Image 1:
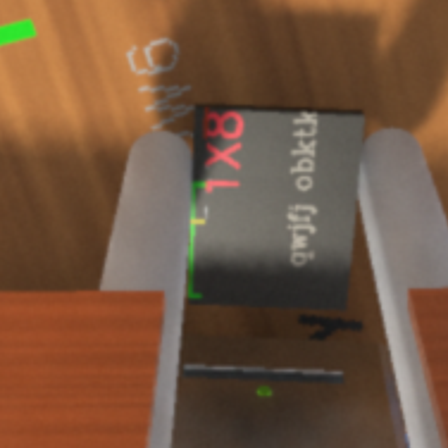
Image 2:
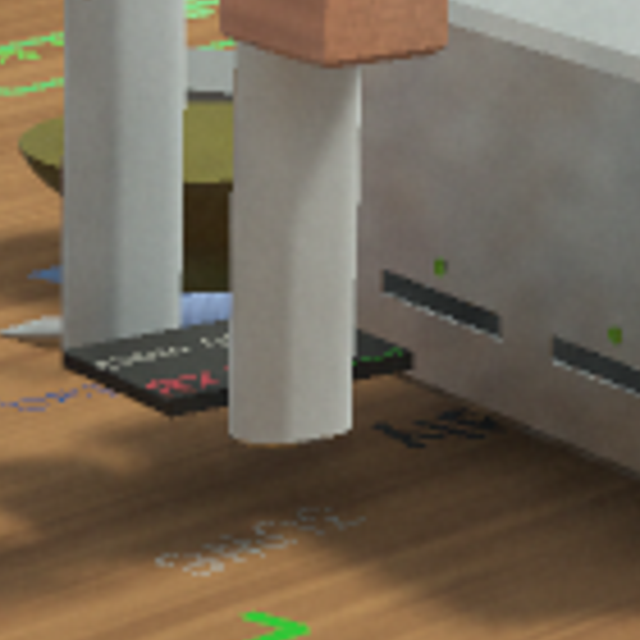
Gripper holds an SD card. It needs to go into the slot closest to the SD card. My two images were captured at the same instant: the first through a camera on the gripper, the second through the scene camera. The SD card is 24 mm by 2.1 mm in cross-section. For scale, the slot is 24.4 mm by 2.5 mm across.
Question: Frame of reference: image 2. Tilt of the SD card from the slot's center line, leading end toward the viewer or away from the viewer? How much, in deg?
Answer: 1° toward
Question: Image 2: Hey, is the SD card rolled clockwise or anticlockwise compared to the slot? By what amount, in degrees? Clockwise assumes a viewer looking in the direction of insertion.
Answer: 0°
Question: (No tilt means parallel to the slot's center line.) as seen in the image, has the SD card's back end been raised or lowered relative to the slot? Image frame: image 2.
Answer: it's been lowered.
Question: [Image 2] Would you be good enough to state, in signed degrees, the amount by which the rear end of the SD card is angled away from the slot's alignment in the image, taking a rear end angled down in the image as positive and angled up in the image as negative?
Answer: +2°
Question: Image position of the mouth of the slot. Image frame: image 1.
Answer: (263, 374)
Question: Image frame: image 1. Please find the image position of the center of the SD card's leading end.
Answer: (267, 304)
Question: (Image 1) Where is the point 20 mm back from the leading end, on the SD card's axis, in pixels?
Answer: (274, 185)
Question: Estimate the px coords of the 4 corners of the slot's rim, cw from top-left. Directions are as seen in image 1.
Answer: (184, 366), (341, 372), (342, 382), (184, 376)
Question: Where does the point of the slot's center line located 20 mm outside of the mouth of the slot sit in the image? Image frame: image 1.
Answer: (270, 263)
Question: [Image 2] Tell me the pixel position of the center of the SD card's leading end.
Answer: (356, 336)
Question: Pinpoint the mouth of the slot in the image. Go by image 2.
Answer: (440, 304)
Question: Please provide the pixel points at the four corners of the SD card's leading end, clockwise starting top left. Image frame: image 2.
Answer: (301, 304), (414, 351), (414, 369), (301, 322)
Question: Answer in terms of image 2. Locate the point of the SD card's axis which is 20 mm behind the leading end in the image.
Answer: (206, 365)
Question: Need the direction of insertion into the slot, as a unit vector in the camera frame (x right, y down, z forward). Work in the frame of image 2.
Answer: [0.88, -0.21, 0.43]
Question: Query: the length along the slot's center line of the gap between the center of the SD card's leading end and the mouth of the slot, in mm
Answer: 11.3
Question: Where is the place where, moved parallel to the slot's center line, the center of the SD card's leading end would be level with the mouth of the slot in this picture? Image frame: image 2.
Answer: (439, 323)
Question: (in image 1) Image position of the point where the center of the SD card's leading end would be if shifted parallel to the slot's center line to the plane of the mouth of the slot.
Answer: (263, 365)
